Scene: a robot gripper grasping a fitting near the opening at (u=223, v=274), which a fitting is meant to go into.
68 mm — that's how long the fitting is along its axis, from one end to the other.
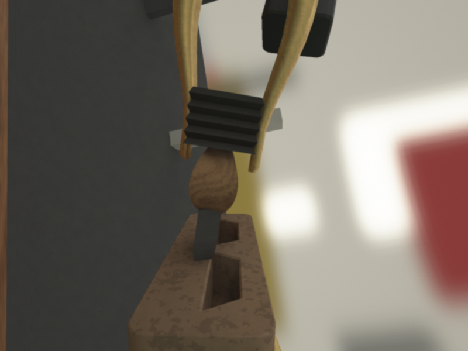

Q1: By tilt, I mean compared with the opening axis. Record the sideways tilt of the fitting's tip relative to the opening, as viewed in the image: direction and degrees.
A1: Left, 7.9°
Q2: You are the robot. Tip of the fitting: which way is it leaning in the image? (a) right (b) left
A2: b
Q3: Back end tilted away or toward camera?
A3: toward
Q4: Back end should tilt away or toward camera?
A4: away
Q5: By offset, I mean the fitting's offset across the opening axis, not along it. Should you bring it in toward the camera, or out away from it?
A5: In toward the camera
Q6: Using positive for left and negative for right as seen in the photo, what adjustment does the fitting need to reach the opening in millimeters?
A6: -8 mm
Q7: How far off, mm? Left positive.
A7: 8 mm
